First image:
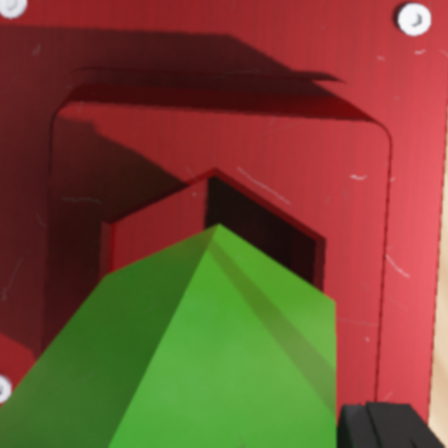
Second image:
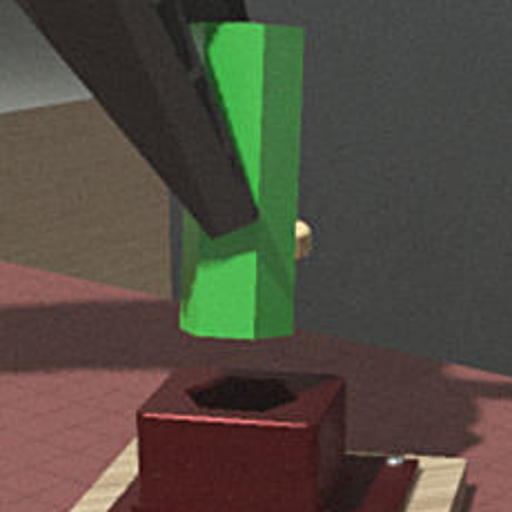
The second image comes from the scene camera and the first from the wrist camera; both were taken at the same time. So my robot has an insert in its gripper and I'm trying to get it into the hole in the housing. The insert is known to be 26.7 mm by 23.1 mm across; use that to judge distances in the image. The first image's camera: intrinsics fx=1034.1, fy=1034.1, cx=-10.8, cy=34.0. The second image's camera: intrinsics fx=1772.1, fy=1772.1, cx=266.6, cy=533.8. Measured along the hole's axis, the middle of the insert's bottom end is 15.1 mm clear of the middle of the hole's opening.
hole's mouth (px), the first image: (209, 292)
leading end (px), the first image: (214, 352)
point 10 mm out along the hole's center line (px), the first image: (213, 320)
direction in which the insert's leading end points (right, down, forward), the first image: [0.32, -0.04, 0.95]
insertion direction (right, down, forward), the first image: [0.17, -0.05, 0.98]
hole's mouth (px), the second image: (243, 393)
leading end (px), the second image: (236, 331)
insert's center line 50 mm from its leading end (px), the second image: (242, 110)
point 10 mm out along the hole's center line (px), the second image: (243, 352)
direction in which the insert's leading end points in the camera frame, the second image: [-0.04, 0.97, 0.24]
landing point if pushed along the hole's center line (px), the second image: (236, 393)
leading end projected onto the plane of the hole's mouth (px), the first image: (208, 306)
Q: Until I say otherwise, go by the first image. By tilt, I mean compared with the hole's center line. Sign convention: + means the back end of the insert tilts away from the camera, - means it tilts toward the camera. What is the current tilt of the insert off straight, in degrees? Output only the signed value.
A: -2
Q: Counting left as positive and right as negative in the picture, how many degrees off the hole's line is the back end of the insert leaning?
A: 9°
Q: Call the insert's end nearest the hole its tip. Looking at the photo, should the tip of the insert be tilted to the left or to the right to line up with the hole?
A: To the left.
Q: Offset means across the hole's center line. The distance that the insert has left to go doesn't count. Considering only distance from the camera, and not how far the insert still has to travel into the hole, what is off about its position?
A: It is too far from the camera
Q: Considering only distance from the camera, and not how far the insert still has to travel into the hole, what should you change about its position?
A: Move it closer to the camera
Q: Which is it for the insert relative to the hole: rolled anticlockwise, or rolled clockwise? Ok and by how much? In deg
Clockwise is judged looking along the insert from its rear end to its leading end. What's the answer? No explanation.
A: anticlockwise, 1 deg
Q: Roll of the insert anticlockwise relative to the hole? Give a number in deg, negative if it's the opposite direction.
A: 1
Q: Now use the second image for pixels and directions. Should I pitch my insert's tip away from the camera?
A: Yes.
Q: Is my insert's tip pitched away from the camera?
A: No.
